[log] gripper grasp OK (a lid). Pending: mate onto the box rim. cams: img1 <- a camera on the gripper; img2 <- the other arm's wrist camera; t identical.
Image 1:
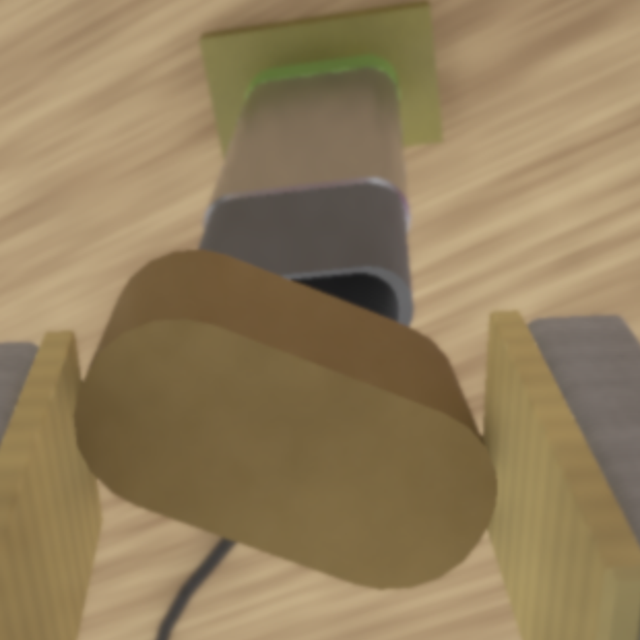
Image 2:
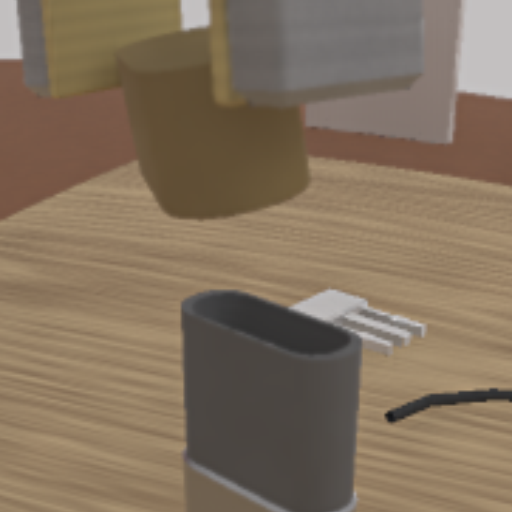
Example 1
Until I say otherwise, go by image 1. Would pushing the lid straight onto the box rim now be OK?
No. Tilt the lid's tail end 4° left and 10° to the far side, pivoting on its leading end. Turn it 32° counterclockwise, as seen from its tail end. Move the lid 8 mm to the far side. Then slide it straight on.

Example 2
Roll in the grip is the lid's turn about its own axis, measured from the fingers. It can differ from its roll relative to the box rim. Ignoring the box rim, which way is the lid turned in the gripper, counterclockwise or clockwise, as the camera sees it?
It's turned clockwise in the gripper.
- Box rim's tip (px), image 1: (293, 315)
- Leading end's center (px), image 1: (284, 367)
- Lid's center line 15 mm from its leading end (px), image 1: (287, 449)
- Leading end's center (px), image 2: (219, 175)
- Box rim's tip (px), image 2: (268, 321)
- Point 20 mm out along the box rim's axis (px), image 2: (271, 178)
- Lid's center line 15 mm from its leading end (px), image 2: (197, 58)
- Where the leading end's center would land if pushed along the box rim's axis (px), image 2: (219, 333)
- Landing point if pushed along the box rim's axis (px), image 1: (299, 260)
